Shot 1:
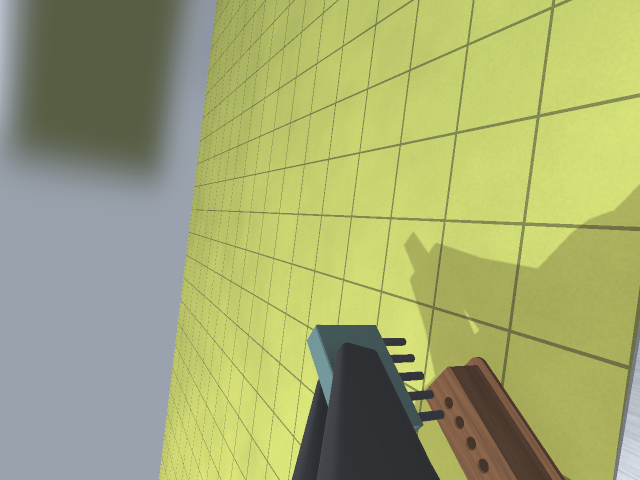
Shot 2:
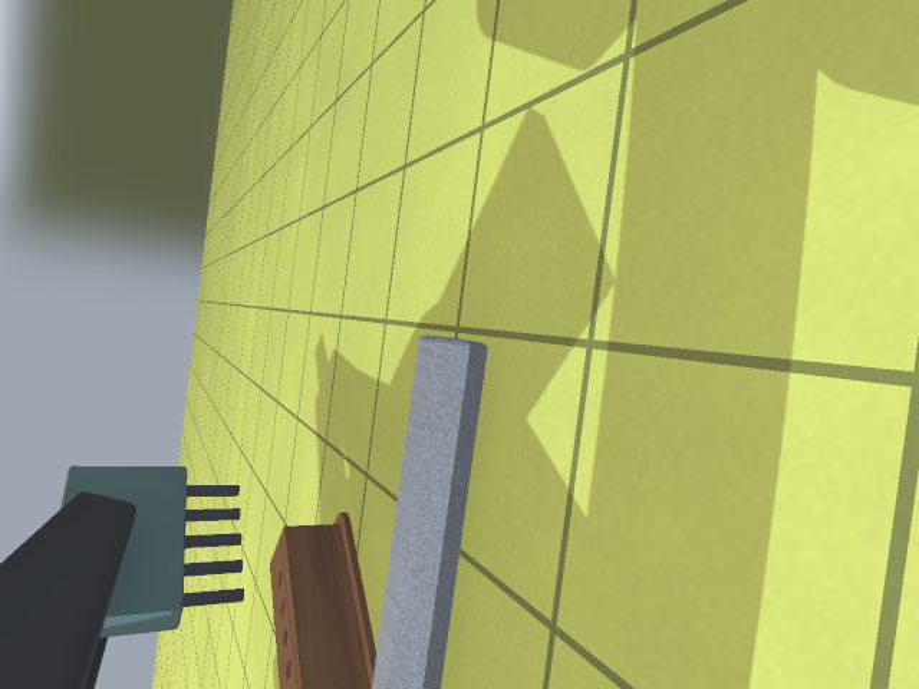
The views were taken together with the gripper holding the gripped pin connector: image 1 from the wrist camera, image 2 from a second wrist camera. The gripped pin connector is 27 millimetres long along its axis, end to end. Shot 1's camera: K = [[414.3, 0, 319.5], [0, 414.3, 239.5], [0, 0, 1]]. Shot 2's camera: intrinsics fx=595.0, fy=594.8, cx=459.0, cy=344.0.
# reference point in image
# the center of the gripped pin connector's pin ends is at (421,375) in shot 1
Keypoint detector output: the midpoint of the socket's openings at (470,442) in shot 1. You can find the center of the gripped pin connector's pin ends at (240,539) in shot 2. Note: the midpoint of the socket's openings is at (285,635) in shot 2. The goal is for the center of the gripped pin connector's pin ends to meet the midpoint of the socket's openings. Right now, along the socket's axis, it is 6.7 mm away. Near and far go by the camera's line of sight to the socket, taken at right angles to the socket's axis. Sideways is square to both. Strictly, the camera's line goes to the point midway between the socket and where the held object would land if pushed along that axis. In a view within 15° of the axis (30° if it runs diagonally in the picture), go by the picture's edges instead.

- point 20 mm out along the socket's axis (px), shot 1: (403,454)
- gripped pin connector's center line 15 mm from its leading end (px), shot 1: (372,378)
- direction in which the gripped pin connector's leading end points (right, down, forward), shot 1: [0.88, 0.10, 0.47]
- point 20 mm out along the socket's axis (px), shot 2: (146,652)
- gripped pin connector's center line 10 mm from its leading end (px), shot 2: (177,542)
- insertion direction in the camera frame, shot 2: [0.88, 0.10, 0.47]
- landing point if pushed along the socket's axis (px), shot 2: (280,537)
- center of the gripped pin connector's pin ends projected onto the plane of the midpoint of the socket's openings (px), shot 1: (441,374)

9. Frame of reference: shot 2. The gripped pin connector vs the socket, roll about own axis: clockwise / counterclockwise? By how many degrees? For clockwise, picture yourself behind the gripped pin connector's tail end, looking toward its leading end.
1° clockwise

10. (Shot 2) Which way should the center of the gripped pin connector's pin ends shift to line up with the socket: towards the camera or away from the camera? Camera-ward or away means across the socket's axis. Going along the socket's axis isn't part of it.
towards

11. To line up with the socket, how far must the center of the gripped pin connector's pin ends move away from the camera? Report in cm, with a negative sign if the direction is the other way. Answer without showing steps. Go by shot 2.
-0.55

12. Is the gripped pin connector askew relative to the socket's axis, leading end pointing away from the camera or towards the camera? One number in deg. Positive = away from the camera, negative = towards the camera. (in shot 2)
0

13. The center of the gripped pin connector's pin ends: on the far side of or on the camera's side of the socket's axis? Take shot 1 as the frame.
far side

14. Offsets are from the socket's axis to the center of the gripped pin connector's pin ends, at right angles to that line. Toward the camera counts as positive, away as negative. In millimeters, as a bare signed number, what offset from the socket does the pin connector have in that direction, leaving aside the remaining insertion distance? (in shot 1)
-4.5
